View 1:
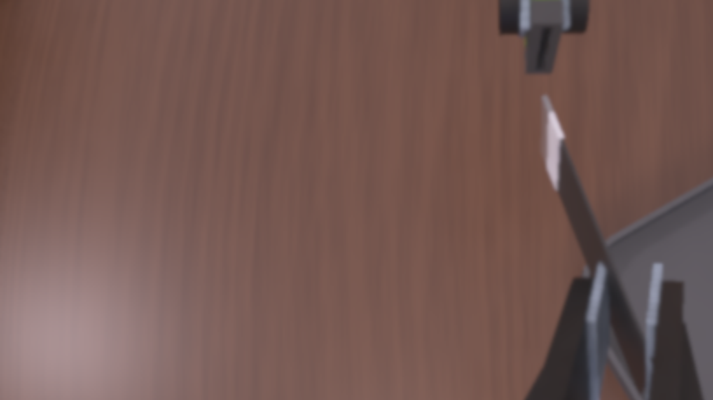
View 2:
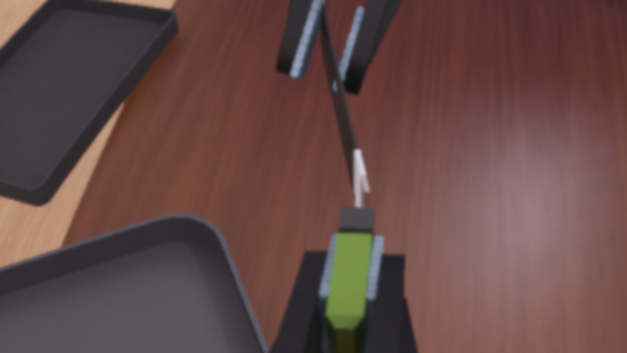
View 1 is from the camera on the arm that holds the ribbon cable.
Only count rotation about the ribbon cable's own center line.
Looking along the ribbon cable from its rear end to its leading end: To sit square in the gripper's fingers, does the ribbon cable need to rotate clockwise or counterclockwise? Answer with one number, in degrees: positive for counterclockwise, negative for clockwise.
+10

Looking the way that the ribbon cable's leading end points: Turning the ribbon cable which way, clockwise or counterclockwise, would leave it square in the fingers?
Counterclockwise

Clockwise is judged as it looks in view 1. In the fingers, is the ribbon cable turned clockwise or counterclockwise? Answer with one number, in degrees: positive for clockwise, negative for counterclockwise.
+10

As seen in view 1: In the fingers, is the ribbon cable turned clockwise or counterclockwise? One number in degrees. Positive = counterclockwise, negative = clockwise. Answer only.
-10
